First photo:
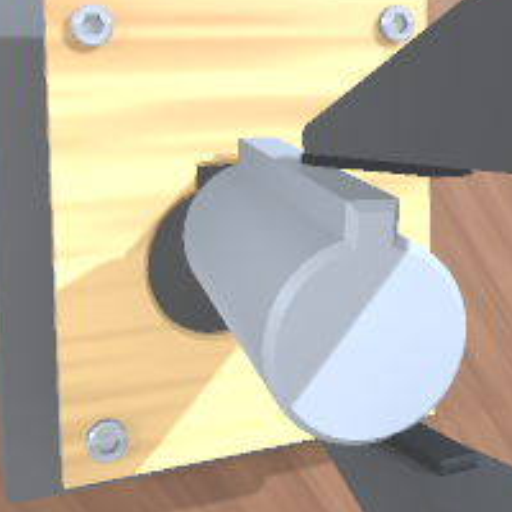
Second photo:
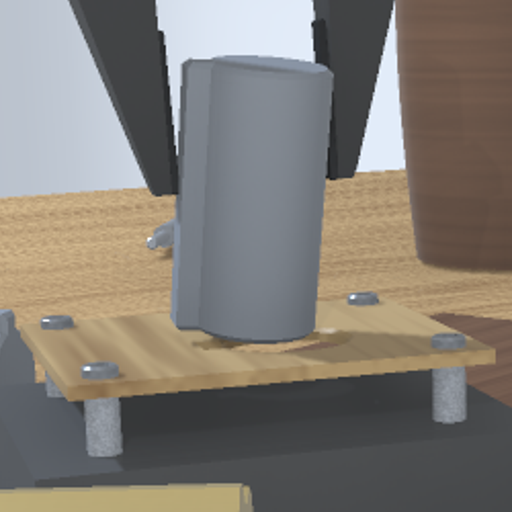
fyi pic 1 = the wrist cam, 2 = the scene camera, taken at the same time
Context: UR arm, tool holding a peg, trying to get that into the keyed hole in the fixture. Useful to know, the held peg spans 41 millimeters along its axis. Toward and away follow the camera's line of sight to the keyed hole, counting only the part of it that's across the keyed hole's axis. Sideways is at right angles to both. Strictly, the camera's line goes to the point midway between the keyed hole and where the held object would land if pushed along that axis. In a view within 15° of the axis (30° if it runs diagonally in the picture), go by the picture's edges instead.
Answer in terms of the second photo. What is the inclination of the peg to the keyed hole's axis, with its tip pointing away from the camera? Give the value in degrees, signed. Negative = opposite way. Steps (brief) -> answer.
If it were straight, the peg would be seen about 80° from end-on
It's seen about 75° from end-on
Its tail end leans 80 - 75 = 5° nearer to the camera, so its tip points further from the camera
=> 5
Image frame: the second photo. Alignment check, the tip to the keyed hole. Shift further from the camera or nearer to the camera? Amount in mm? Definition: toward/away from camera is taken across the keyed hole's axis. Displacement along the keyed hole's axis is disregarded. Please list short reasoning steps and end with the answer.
The second photo: tip at (253, 328), keyed hole at (285, 339)
The first photo: tip at (253, 230), keyed hole at (221, 262)
Let g be the gap along the axis, d the offset away from the second photo's camera, and s the offset to the right in the second photo
s ≈ -5.0 mm
In the second photo it looks 1.9 mm out along the axis: 0.98 g + 0.18 d = 1.9
In the first photo it looks 1.6 mm out along the axis: 0.38 g + 0.87 d + 0.32 s = 1.6
Solving: g = 1.4 mm, d = 3.1 mm
=> Nearer, 3.1 mm
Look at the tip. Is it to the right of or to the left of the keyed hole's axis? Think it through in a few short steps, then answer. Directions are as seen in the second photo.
Tip at (253, 328), keyed hole at (285, 339)
Gap along the axis ≈ 1.4 mm
Pushed straight in, it lands at (253, 336)
Its miss has a component of 32.0 px to the left
Scale that way ≈ 6.36 px/mm
Offset = 32.0 / 6.36 = 5.0 mm
=> Left
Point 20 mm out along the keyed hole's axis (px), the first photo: (279, 297)
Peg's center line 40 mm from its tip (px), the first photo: (366, 340)
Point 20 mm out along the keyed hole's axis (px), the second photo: (280, 210)
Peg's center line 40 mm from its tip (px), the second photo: (269, 71)
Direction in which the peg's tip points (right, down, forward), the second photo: [-0.08, 0.94, 0.34]
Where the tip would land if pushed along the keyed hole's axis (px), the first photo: (249, 229)
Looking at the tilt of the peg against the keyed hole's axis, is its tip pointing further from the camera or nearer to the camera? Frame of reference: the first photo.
Further
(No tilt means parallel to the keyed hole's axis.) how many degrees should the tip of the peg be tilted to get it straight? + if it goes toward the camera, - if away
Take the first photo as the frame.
+4°
